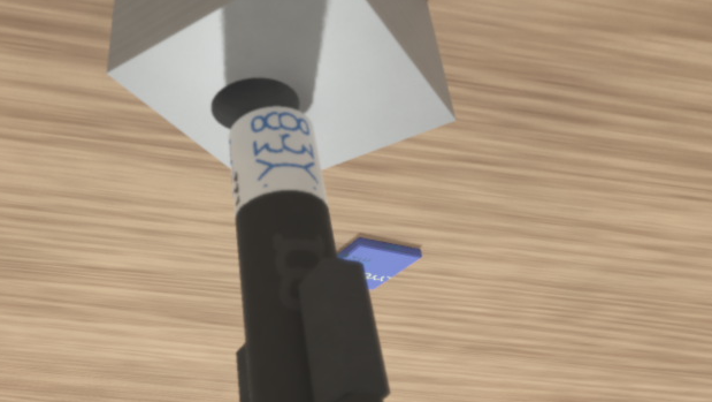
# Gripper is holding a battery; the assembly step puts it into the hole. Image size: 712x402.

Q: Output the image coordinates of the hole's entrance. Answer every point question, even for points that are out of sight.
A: (254, 107)
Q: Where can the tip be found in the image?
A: (270, 134)
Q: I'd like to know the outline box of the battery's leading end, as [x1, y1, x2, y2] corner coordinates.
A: [228, 105, 313, 161]
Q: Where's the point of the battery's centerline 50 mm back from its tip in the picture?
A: (300, 354)
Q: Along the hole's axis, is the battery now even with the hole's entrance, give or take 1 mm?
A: no
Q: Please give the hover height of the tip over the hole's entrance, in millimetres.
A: 5 mm
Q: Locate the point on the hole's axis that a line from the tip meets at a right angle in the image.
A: (255, 125)
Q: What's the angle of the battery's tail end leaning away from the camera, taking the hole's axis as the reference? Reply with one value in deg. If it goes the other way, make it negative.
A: -4
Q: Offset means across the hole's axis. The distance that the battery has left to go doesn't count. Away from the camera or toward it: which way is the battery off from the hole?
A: away
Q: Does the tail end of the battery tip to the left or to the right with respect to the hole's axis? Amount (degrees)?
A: right, 3°
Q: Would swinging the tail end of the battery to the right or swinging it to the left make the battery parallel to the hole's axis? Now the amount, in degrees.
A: left, 3°
